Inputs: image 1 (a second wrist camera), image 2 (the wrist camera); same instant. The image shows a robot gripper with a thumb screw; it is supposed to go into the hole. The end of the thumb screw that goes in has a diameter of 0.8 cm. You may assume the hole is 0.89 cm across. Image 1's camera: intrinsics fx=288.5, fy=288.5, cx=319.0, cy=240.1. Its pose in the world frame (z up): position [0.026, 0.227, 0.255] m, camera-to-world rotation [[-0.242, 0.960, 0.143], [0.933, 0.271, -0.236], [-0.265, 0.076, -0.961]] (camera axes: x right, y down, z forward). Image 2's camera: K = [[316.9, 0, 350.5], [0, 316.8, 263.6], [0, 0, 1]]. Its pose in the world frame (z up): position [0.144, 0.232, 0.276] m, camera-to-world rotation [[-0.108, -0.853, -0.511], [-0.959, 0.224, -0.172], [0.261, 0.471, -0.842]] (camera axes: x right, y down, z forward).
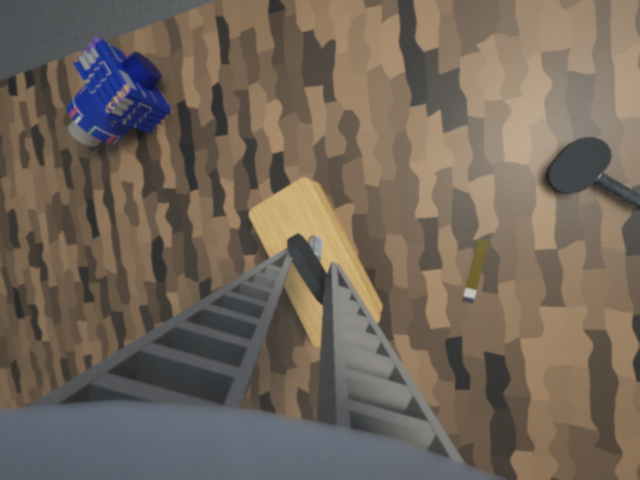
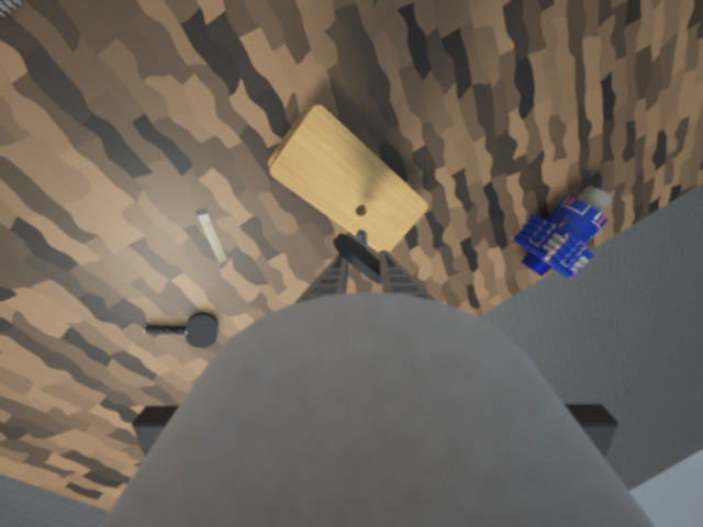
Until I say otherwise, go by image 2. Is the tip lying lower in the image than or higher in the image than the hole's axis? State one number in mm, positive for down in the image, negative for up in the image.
6.0
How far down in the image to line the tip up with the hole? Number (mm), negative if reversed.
-6.0
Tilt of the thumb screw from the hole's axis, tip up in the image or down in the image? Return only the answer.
down
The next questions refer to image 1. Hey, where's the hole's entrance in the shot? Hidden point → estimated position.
(313, 241)
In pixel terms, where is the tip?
(316, 242)
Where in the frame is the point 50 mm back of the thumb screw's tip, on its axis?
(310, 276)
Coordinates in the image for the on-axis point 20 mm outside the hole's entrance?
(304, 244)
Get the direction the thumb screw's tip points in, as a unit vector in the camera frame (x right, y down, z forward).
[0.03, -0.29, 0.96]
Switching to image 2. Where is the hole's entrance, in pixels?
(361, 210)
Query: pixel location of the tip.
(361, 235)
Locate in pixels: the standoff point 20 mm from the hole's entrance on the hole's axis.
(369, 220)
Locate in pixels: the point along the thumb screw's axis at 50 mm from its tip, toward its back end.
(361, 263)
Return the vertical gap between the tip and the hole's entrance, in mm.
29.6 mm
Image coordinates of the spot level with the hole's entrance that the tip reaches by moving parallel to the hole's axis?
(349, 219)
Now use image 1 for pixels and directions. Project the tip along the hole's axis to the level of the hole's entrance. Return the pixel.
(327, 238)
